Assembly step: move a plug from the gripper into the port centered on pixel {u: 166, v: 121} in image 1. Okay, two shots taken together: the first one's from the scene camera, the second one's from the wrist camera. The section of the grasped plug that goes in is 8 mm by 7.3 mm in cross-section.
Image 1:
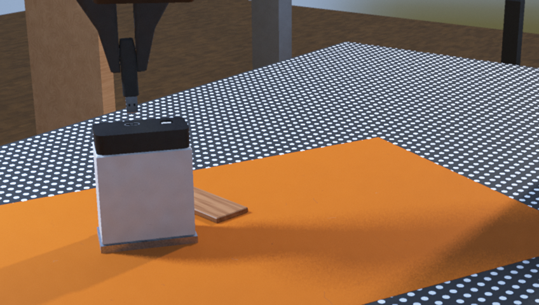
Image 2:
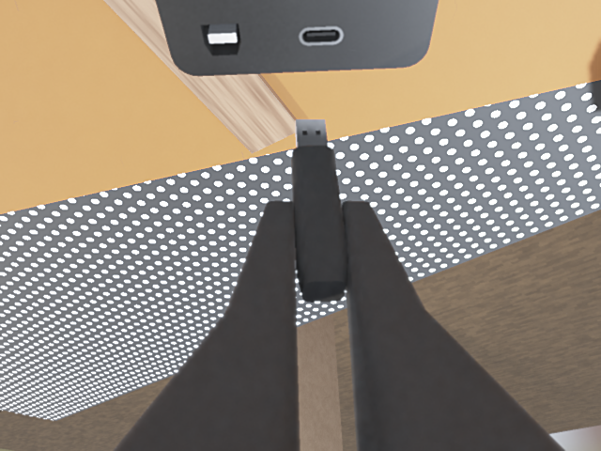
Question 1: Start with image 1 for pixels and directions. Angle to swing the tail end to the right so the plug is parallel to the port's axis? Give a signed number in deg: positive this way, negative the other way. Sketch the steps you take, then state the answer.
Leading end at (132, 111)
50 mm back along its center line: (126, 41)
If it were straight, that would be at (128, 41)
The difference has a component of 1.7 px to the left
At about 1.48 px/mm, that's 1.7 / 1.48 = 1.1 mm
Its tail end leans asin(1.1 / 50) = 1° that way, so its leading end points to the right
Final answer: 1
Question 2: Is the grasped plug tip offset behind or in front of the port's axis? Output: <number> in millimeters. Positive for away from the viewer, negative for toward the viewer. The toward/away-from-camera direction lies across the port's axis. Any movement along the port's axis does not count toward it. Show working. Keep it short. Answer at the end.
Image 1: leading end at (132, 111), port at (166, 121)
Image 2: leading end at (309, 129), port at (222, 40)
Let g be the gap along the axis, d the offset away from image 1's camera, and s the offset to the right in image 1
s ≈ -22.8 mm
In image 1 it looks 8.2 mm out along the axis: 0.96 g + 0.28 d + 0.01 s = 8.2
In image 2 it looks 17.9 mm out along the axis: 0.53 g + 0.83 d + 0.15 s = 17.9
Solving: g = 1.6 mm, d = 24.7 mm
Final answer: 24.7
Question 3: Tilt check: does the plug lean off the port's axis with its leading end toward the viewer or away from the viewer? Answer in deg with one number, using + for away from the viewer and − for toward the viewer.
1
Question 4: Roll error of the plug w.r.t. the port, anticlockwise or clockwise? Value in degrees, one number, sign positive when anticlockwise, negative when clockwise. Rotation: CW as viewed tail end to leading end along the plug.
-4
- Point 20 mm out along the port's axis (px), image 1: (164, 93)
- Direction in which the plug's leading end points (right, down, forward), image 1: [0.03, 0.94, 0.33]
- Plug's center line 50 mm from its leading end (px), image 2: (323, 285)
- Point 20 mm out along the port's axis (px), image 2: (214, 93)
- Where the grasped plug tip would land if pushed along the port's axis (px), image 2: (309, 125)
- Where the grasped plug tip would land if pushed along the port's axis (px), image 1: (132, 113)
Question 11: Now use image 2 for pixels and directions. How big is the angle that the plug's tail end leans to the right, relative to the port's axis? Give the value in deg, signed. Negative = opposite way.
1
